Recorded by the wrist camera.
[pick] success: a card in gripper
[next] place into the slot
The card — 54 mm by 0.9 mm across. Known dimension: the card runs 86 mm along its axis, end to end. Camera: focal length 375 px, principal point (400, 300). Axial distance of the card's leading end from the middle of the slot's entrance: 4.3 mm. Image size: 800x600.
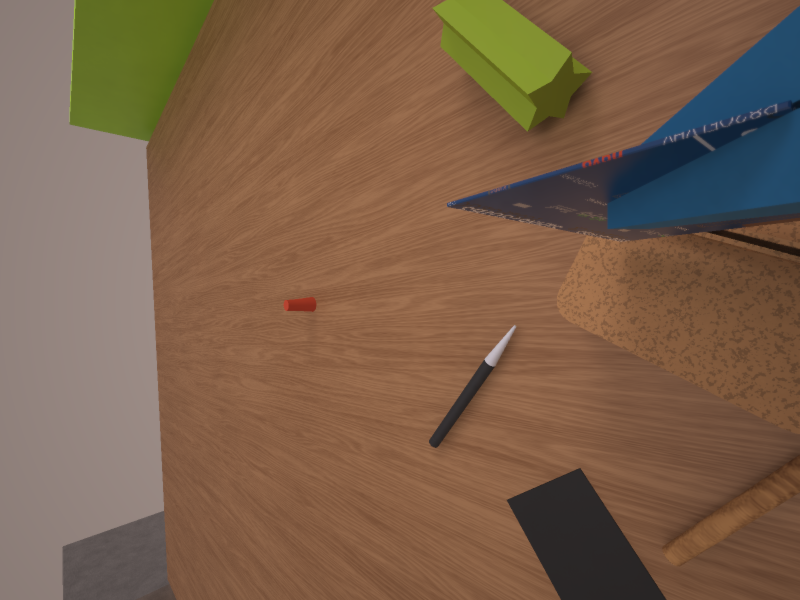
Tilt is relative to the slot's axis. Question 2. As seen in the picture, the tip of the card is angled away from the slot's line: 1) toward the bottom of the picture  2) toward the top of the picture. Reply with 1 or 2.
2
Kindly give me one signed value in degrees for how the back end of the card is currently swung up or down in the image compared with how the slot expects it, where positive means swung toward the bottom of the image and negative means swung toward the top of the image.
+3°
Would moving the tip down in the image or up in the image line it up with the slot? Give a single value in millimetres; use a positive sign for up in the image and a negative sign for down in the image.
-0.8
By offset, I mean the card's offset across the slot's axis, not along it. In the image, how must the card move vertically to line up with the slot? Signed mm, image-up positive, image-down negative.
-0.8 mm
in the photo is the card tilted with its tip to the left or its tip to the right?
right
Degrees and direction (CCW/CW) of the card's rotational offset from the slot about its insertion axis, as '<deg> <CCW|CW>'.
25 CCW
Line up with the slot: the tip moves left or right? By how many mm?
right, 1.7 mm
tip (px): (716, 229)
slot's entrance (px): (724, 233)
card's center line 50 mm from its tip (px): (647, 204)
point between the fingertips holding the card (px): (624, 202)
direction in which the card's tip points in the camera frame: [0.81, 0.00, 0.59]
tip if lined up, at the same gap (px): (723, 230)
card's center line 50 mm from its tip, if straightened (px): (690, 179)
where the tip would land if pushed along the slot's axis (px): (717, 232)
